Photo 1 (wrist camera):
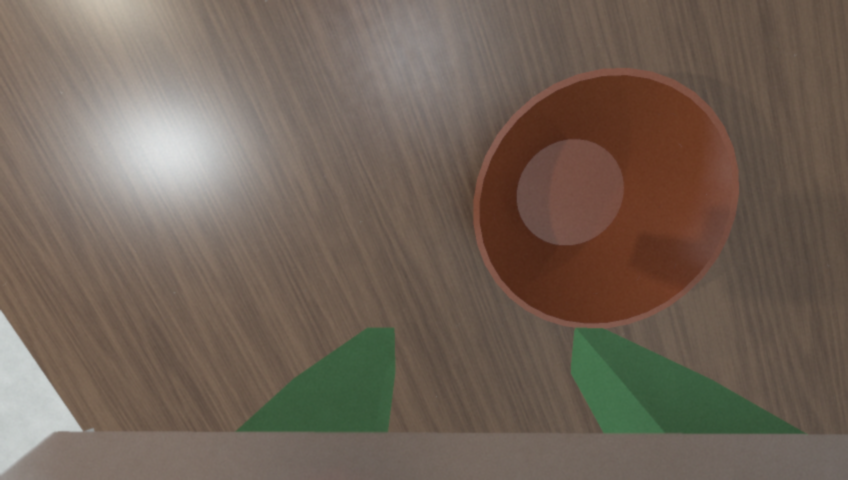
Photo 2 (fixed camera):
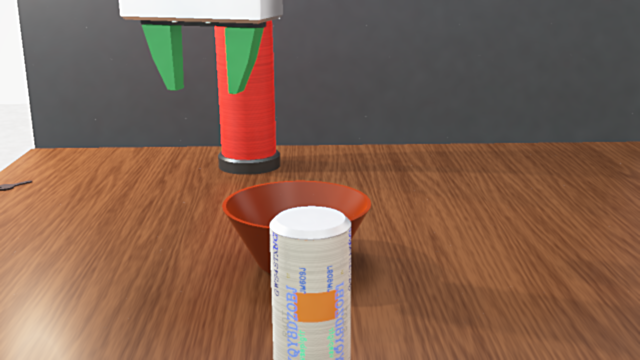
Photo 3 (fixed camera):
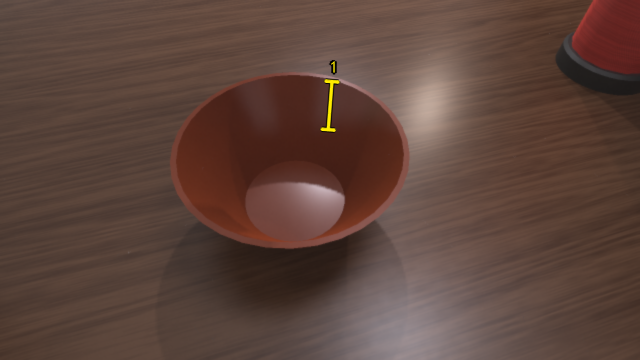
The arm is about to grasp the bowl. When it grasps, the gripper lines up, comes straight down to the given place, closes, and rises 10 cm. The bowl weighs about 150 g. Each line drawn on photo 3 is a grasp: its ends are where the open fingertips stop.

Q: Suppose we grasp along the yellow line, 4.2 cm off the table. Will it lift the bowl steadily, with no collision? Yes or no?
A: No
